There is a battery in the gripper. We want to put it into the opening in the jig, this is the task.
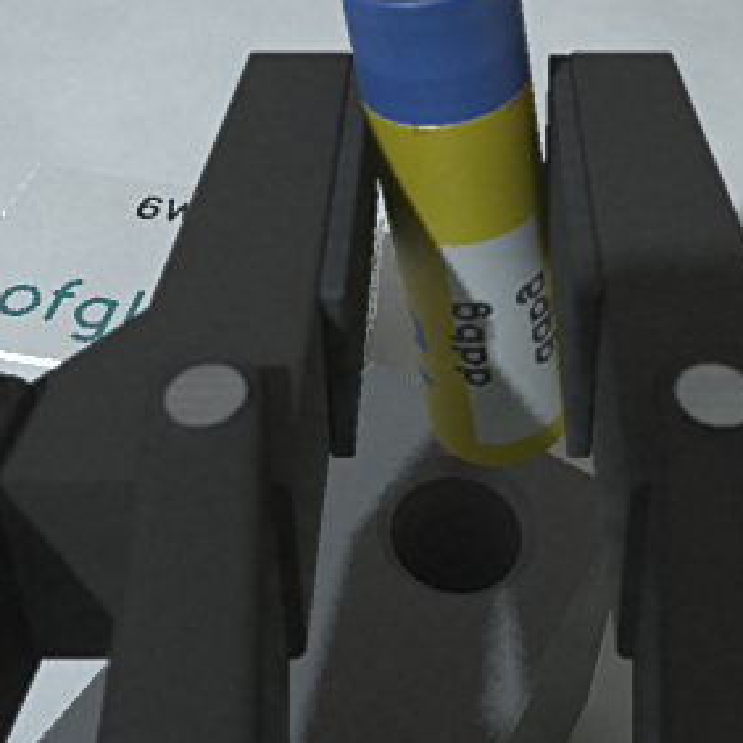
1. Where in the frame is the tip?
[502, 408]
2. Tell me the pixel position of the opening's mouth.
[457, 522]
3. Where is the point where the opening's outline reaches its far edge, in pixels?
[466, 468]
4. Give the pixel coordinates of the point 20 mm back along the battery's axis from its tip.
[474, 249]
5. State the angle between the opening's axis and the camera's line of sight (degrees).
38
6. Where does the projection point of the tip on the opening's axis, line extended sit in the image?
[481, 360]
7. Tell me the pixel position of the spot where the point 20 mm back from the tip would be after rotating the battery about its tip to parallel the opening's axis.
[527, 251]
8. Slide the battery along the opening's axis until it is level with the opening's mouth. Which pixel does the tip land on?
[475, 572]
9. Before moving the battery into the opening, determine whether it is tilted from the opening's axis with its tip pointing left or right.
Right
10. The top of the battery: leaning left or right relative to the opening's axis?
Left
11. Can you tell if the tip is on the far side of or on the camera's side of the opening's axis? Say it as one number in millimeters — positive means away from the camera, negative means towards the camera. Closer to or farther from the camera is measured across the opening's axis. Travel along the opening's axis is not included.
-5.6
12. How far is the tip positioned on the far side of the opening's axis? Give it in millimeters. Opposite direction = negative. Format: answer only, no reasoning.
-5.6
